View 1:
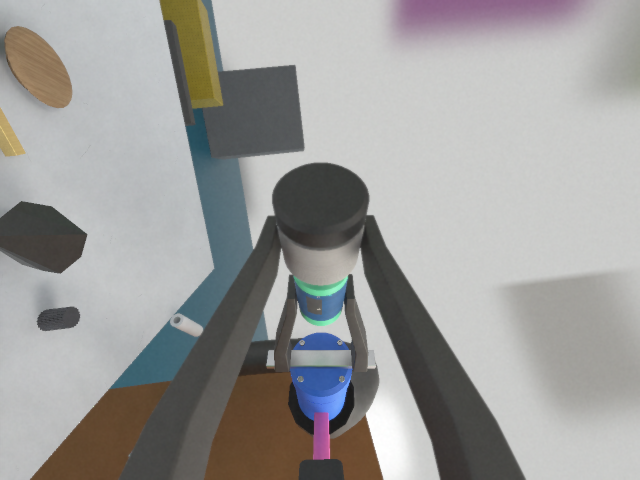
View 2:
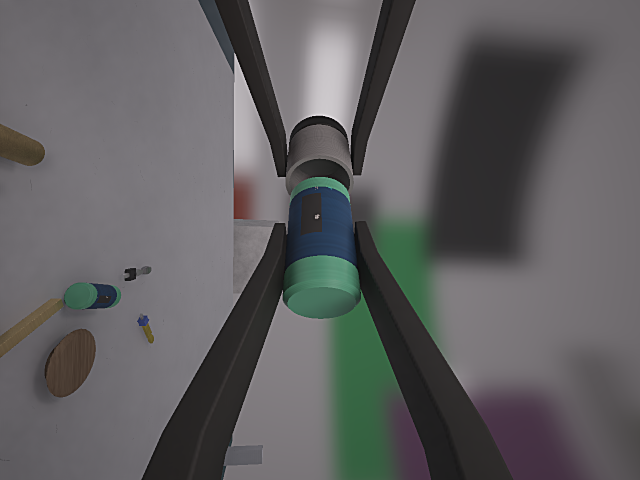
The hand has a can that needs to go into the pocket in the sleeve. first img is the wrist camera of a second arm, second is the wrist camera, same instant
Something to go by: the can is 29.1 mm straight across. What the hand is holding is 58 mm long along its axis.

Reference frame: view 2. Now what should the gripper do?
It's lined up and straight, so guide it straight in.
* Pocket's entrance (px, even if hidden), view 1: x=320, y=251
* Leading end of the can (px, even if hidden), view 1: x=320, y=262
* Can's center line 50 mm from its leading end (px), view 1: x=320, y=301
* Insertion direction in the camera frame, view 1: [0.00, -0.57, -0.82]
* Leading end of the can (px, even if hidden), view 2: x=319, y=198
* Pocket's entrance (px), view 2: x=319, y=184
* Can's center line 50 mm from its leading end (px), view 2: x=321, y=286
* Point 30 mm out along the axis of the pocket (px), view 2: x=320, y=227
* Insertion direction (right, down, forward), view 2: [-0.01, -0.77, 0.64]
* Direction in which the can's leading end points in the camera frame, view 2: [-0.01, -0.77, 0.64]
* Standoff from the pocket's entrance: 10.2 mm
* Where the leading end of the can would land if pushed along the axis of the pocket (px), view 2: x=319, y=184
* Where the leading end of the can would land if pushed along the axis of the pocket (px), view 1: x=320, y=251
